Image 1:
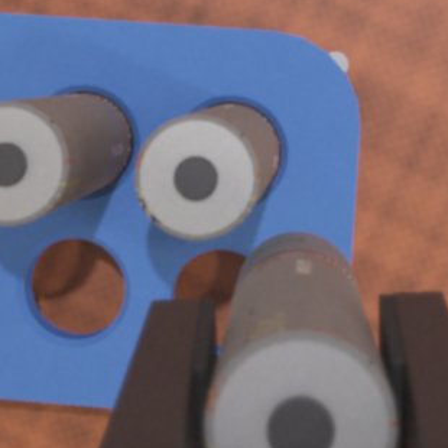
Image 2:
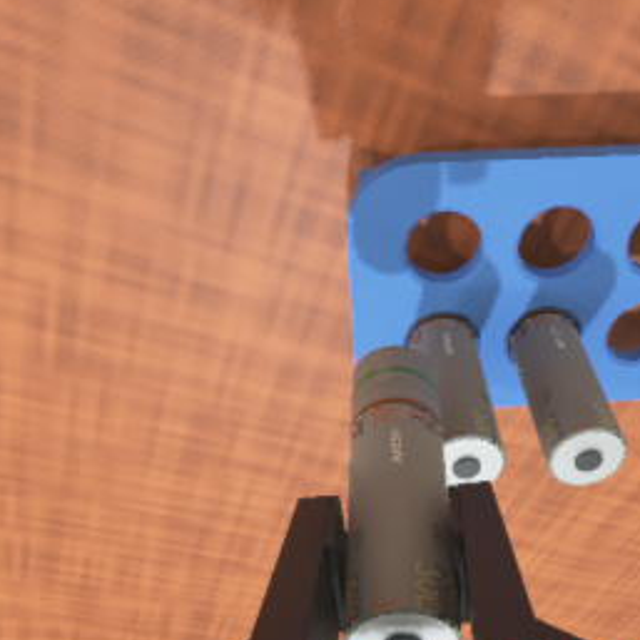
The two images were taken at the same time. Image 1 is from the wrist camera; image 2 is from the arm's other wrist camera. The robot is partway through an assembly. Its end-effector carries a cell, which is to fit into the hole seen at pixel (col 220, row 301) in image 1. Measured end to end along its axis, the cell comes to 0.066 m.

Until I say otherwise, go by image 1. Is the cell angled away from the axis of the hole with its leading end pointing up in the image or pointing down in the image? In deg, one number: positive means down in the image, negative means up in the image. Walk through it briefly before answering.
Leading end at (296, 290)
50 mm back along its center line: (299, 383)
If it were straight, that would be at (275, 383)
The difference has a component of 0.8 px up in the image
At about 9.27 px/mm, that's 0.8 / 9.27 = 0.1 mm
Its rear end leans asin(0.1 / 50) = 0° that way
Final answer: 0
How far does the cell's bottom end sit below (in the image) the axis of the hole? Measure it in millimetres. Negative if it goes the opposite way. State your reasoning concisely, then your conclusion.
Leading end at (296, 290), hole at (220, 301)
Gap along the axis ≈ 36.0 mm
Pushed straight in, it lands at (305, 251)
Its miss has a component of 50.8 px up in the image
Scale that way ≈ 5.38 px/mm
Offset = 50.8 / 5.38 = 9.4 mm
Final answer: -9.4
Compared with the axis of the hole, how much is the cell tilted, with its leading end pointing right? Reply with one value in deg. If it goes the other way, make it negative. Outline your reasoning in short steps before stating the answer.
Leading end at (296, 290)
50 mm back along its center line: (299, 383)
If it were straight, that would be at (275, 383)
The difference has a component of 23.5 px right
At about 9.27 px/mm, that's 23.5 / 9.27 = 2.5 mm
Its rear end leans asin(2.5 / 50) = 3° that way, so its leading end points left
Final answer: -3
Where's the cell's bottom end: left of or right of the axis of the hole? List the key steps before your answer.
Leading end at (296, 290), hole at (220, 301)
Gap along the axis ≈ 36.0 mm
Pushed straight in, it lands at (305, 251)
Its miss has a component of 84.9 px right
Scale that way ≈ 5.37 px/mm
Offset = 84.9 / 5.37 = 15.8 mm
Final answer: right
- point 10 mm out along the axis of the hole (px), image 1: (213, 313)
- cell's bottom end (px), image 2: (394, 379)
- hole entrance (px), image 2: (445, 250)
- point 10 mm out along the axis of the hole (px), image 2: (450, 271)
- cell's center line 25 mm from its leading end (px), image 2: (397, 459)
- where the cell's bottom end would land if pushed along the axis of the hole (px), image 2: (384, 291)
